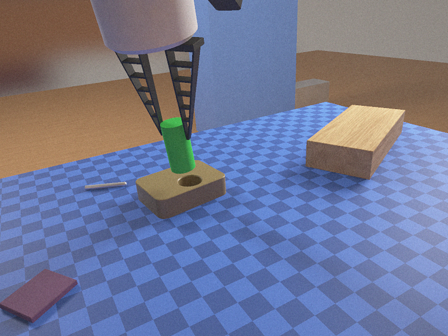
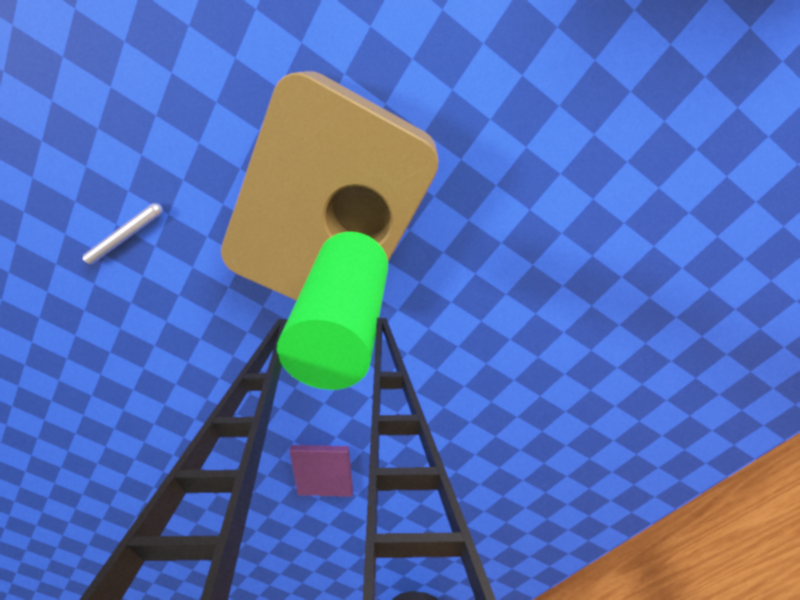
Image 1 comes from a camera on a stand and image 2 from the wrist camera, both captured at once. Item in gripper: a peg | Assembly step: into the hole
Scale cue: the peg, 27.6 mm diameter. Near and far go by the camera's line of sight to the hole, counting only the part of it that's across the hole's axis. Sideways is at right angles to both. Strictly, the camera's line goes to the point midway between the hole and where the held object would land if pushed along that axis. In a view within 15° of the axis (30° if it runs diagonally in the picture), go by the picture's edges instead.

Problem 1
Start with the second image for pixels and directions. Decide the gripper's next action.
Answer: Tilt the peg's tail end 7° toward the viewer, pivoting on its tip. Shift the peg 4 mm to the left and 10 mm toward the viewer. Then push it straight in.
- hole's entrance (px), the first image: x=189, y=180
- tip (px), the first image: x=183, y=167
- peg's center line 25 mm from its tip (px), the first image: x=178, y=147
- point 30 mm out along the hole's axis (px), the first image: x=187, y=156
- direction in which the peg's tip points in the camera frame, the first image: [0.14, 0.86, 0.49]
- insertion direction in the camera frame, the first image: [0.06, 0.90, 0.42]
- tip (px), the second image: x=353, y=263
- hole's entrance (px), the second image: x=357, y=219
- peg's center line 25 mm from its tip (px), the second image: x=341, y=300
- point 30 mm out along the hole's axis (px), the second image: x=347, y=245
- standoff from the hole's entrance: 22 mm
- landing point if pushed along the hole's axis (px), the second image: x=360, y=243
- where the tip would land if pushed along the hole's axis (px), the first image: x=185, y=184
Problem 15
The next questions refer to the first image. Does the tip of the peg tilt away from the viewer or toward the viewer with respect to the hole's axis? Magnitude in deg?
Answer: away, 4°
